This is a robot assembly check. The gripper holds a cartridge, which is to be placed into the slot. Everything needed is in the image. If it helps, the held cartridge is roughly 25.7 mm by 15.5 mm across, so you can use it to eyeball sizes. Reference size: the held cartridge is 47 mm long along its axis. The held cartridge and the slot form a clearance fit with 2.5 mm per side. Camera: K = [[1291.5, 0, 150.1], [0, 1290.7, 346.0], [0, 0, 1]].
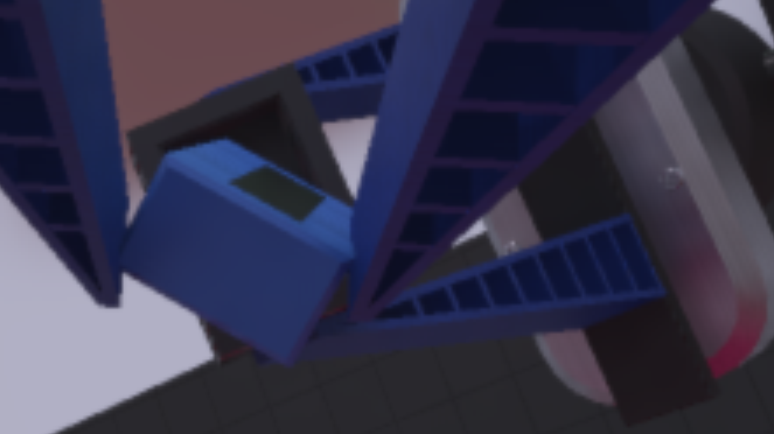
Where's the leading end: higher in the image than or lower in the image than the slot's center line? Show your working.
Leading end at (275, 222), slot at (257, 208)
Gap along the axis ≈ 8.9 mm
Pushed straight in, it lands at (272, 232)
Its miss has a component of 24.8 px toward the bottom of the picture
Scale that way ≈ 6.1 px/mm
Offset = 24.8 / 6.1 = 4.1 mm
=> lower
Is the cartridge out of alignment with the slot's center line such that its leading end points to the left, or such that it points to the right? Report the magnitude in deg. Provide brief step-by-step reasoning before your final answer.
Leading end at (275, 222)
30 mm back along its center line: (247, 245)
If it were straight, that would be at (287, 181)
The difference has a component of 40.1 px to the left
At about 7.59 px/mm, that's 40.1 / 7.59 = 5.3 mm
Its tail end leans asin(5.3 / 30) = 10° that way, so its leading end points to the right
=> right, 10 degrees
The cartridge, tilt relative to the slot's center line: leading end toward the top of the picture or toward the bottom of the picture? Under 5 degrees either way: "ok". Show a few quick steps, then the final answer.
Leading end at (275, 222)
30 mm back along its center line: (247, 245)
If it were straight, that would be at (287, 181)
The difference has a component of 61.4 px toward the bottom of the picture
At about 7.47 px/mm, that's 61.4 / 7.47 = 8.2 mm
Its tail end leans asin(8.2 / 30) = 16° that way, so its leading end points toward the top of the picture
=> up
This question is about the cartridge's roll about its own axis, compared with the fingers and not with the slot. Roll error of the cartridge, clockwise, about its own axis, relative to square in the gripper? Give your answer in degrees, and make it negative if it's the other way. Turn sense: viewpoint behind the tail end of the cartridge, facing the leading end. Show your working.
Across its leading end, its midline runs from (209, 185) to (342, 260)
Square in the fingers, that would run from (200, 217) to (352, 228)
So it's rolled about 25° clockwise
=> +25
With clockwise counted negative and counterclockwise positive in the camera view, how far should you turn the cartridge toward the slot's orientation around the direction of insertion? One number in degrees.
-37°
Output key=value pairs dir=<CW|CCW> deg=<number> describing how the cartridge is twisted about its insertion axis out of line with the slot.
dir=CCW deg=37
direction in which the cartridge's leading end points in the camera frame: [0.22, -0.19, 0.96]
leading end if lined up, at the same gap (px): (259, 197)
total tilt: 19 degrees
